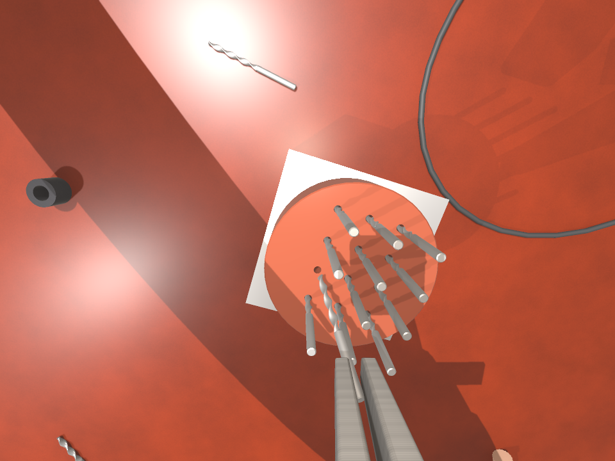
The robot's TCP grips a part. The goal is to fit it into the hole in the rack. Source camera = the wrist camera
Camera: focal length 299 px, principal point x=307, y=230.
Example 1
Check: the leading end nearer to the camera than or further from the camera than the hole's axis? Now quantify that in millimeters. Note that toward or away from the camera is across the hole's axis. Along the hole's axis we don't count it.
1 mm further

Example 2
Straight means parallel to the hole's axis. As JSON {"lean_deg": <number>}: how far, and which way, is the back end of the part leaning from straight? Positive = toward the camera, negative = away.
{"lean_deg": -22}

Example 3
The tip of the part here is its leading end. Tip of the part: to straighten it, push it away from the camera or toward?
Away
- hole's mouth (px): x=317, y=269
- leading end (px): x=320, y=276
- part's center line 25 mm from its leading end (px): x=333, y=317
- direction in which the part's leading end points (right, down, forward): [-0.19, -0.56, 0.81]
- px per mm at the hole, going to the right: 2.0
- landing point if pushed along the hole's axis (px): x=319, y=270
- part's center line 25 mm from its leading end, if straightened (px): x=324, y=301
